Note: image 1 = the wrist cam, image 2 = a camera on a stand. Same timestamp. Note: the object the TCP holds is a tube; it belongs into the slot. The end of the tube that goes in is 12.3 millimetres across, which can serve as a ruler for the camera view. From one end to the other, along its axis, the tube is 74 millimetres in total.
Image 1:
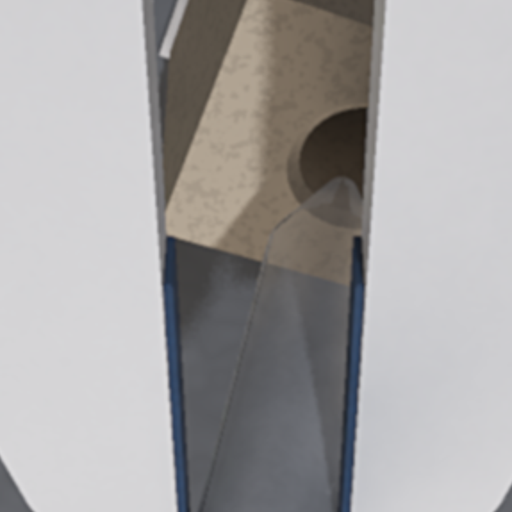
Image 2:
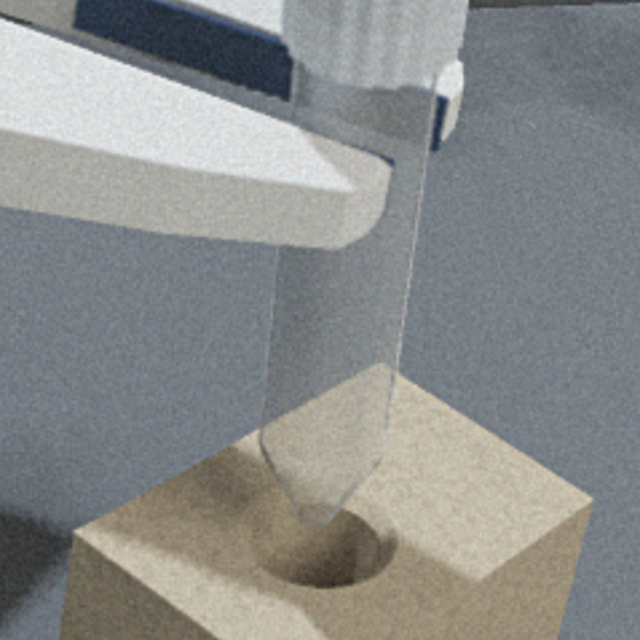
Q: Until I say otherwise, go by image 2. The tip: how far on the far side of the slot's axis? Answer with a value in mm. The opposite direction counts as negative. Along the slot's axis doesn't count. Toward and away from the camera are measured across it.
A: -2

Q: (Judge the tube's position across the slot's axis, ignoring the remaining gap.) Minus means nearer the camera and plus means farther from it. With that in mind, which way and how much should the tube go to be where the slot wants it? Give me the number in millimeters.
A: +2 mm

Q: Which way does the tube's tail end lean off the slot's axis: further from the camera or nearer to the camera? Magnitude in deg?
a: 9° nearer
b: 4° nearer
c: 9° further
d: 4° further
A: a

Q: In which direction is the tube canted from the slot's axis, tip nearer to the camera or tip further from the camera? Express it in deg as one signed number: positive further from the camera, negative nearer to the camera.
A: 9

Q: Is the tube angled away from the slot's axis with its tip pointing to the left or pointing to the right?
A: Right

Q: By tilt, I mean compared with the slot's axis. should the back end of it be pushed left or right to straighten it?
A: right

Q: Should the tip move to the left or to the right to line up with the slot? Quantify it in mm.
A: Right, 1 mm
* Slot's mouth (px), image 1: (362, 168)
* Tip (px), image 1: (342, 189)
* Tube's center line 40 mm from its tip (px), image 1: (280, 467)
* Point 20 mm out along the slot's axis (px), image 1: (370, 295)
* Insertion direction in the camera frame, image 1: [0.00, -0.78, 0.62]
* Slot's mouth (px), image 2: (318, 534)
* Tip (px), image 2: (314, 517)
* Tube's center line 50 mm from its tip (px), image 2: (360, 126)
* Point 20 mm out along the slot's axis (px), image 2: (350, 374)
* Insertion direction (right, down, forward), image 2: [-0.24, 0.88, 0.42]
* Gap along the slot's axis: 4 mm
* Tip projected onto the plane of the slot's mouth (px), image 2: (308, 546)
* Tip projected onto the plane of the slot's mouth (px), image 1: (341, 167)

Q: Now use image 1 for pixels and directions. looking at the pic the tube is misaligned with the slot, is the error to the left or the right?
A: to the left
